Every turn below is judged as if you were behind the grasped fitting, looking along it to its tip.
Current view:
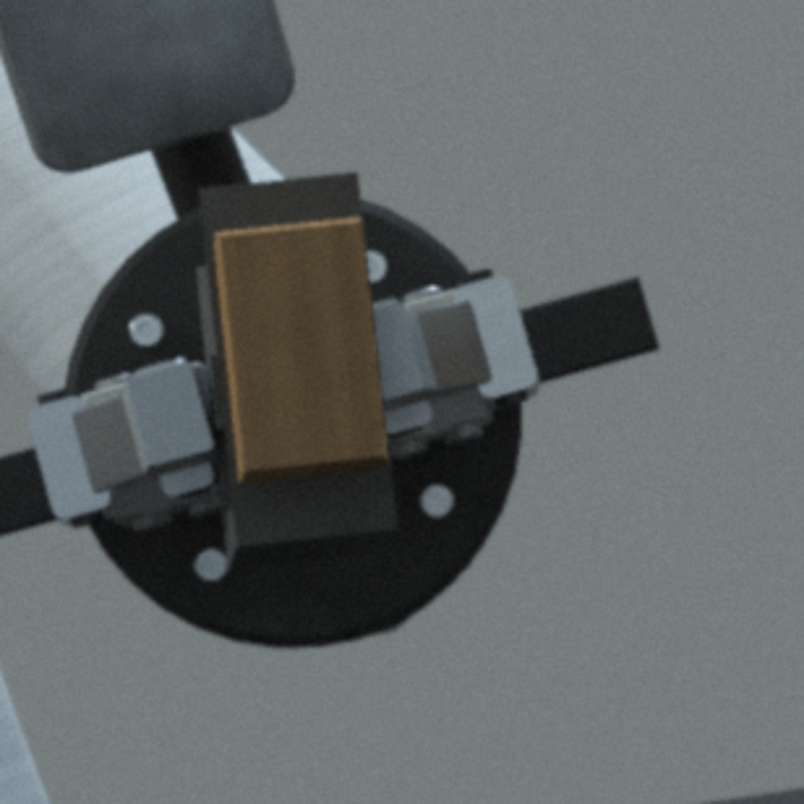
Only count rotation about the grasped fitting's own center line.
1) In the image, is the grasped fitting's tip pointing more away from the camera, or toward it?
Toward
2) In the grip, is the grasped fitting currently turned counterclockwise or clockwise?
Counterclockwise
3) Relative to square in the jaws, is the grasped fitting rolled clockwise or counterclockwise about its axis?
Counterclockwise
